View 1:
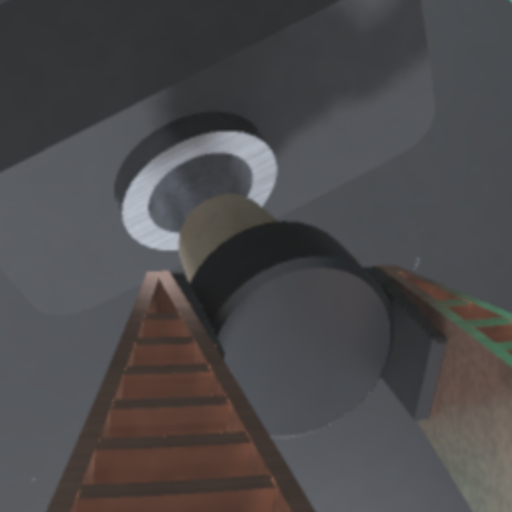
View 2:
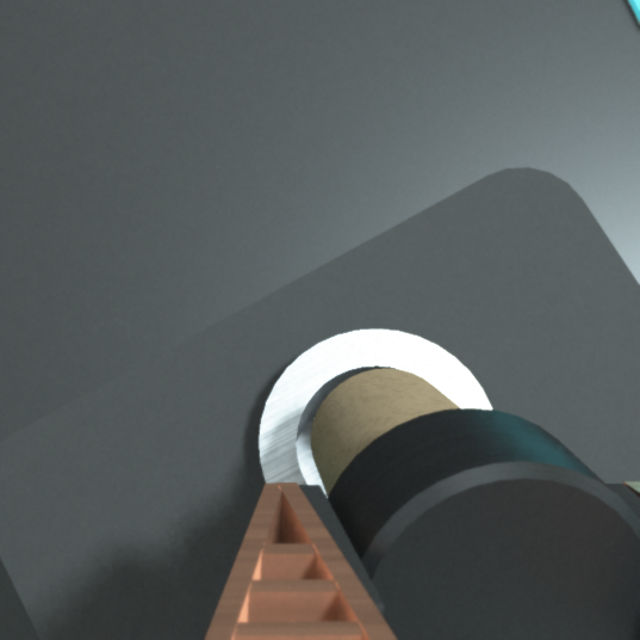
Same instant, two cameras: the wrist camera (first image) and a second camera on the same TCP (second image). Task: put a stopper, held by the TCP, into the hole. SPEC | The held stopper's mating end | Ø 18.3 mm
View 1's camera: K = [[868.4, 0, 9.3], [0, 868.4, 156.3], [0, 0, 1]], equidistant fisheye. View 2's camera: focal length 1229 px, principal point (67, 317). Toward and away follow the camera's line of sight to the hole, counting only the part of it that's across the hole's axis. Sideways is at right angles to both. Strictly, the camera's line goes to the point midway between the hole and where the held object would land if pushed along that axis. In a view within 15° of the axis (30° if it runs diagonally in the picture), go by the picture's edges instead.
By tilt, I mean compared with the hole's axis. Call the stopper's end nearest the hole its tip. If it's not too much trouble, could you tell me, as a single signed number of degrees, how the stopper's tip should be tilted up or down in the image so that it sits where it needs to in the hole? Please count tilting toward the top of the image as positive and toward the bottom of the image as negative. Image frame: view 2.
-27°

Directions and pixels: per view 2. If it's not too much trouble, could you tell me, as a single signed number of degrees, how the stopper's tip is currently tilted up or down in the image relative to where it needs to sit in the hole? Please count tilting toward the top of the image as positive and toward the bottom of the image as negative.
+27°

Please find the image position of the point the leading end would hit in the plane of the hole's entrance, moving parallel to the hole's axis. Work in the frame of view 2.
(374, 444)

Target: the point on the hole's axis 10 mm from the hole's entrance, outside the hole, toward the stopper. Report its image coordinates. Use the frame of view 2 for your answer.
(384, 436)

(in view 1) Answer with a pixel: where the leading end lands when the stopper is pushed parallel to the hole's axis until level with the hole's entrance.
(203, 194)

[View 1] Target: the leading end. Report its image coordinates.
(225, 240)

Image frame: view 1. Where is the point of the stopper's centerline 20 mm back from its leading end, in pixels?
(260, 292)

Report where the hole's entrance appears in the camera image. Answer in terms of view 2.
(377, 444)

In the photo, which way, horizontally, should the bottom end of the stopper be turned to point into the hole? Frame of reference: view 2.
Right

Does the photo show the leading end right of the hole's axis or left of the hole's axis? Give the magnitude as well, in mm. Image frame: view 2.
0.4 mm left

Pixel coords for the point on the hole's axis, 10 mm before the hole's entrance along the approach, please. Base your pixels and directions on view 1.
(222, 237)

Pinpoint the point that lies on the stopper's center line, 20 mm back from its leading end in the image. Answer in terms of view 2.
(437, 513)

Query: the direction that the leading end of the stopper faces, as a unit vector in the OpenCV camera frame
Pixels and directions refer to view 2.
[-0.02, -0.28, 0.96]

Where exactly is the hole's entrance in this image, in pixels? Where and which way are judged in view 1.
(201, 194)

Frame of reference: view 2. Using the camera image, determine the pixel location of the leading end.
(381, 436)

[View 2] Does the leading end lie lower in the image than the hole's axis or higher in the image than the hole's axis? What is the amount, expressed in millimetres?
0.0 mm

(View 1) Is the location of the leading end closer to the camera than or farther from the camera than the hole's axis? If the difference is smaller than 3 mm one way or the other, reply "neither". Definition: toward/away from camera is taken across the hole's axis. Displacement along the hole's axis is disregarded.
neither
